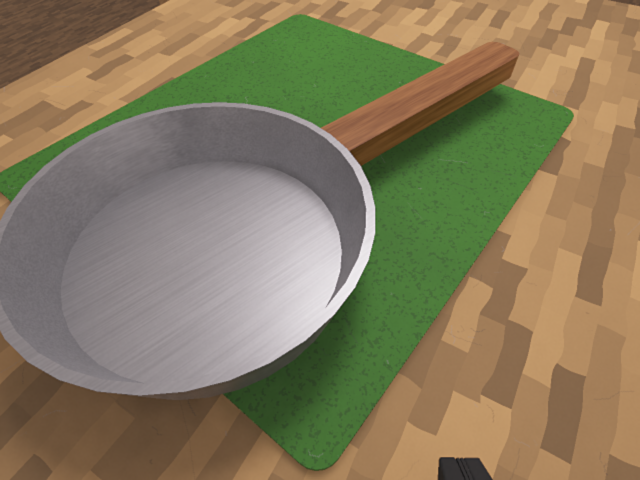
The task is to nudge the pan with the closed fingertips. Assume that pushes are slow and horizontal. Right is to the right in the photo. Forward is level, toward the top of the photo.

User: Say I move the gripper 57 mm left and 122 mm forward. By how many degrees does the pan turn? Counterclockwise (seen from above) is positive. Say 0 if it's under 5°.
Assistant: 24

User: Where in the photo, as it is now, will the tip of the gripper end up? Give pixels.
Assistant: (286, 186)

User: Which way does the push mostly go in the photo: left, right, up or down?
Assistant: up
